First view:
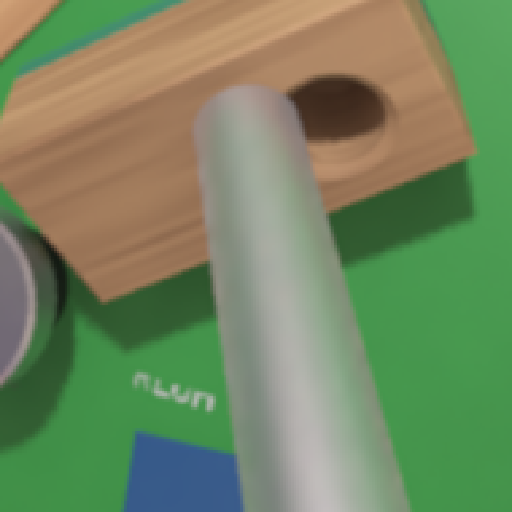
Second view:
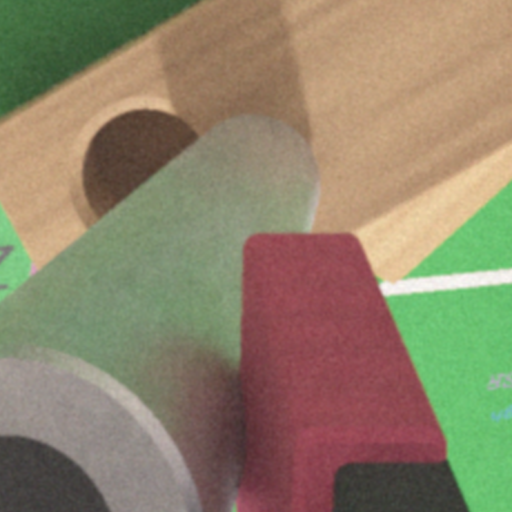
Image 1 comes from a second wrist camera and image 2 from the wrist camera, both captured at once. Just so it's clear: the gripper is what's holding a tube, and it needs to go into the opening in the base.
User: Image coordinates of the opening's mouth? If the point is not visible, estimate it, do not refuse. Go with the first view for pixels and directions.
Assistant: (333, 128)
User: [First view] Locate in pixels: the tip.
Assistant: (246, 129)
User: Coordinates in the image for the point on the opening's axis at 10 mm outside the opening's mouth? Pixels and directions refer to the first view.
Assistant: (337, 162)
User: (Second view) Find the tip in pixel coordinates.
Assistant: (254, 180)
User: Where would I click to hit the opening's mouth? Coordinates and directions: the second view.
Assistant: (146, 176)
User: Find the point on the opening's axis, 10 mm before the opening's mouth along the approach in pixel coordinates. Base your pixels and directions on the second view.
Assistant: (143, 188)
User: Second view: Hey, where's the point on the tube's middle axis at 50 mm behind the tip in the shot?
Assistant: (209, 249)
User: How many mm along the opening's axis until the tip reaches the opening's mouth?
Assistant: 1.4 mm
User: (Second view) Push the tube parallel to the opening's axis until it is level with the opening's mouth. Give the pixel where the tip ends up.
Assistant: (253, 178)
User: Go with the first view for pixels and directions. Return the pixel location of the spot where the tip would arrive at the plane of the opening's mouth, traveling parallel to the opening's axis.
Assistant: (246, 124)
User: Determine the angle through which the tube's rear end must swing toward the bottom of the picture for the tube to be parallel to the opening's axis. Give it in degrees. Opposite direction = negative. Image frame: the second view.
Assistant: 1
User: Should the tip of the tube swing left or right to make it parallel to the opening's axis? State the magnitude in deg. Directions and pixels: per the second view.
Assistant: Left, 8°
